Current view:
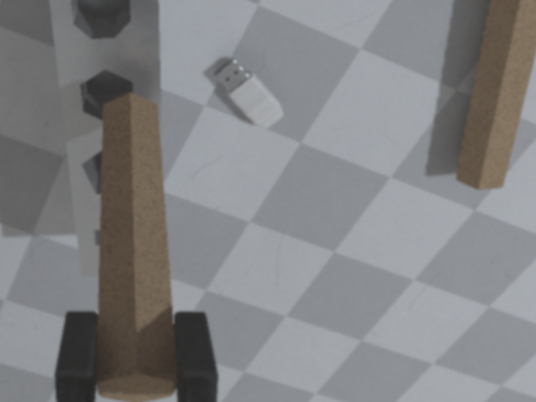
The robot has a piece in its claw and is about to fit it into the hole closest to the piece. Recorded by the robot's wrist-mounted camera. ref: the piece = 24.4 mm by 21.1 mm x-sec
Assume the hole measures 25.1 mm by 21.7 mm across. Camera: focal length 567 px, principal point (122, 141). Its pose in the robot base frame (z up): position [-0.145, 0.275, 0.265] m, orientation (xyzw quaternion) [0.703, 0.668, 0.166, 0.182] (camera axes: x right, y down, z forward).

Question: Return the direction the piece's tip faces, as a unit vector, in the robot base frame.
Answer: [-0.30, 0.00, -0.95]

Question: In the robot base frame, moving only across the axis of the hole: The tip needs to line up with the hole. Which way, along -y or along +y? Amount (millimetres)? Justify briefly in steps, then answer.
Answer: Move right ≈ -9.6 mm, along [0.09, 1.00, 0.00]
Move farther from the camera ≈ -0.1 mm, along [1.00, -0.09, 0.00]
y: -9.6 × 1.0 + -0.1 × -0.09 = -9.6 mm
Answer: 9.6 mm -y

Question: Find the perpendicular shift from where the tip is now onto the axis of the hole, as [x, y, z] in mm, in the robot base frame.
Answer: [-1.0, -9.6, 0.0]

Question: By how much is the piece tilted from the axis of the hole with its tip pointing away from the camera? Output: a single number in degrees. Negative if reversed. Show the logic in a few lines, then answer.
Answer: Tip at (130, 113)
50 mm back along its center line: (132, 215)
If it were straight, that would be at (130, 181)
The difference has a component of 38.3 px farther from the camera
At about 2.54 px/mm, that's 38.3 / 2.54 = 15.1 mm
Its tail end leans asin(15.1 / 50) = 18° that way, so its tip points closer to the camera
Answer: -18

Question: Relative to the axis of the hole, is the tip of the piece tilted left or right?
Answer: Left

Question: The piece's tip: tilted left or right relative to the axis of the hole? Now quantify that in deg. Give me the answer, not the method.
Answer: 2 deg left
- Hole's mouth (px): (107, 97)
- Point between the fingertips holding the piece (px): (135, 337)
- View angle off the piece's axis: 43 deg
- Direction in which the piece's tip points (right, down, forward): [-0.01, -0.72, 0.69]
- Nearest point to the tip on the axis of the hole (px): (106, 112)
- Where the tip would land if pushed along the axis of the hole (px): (130, 98)
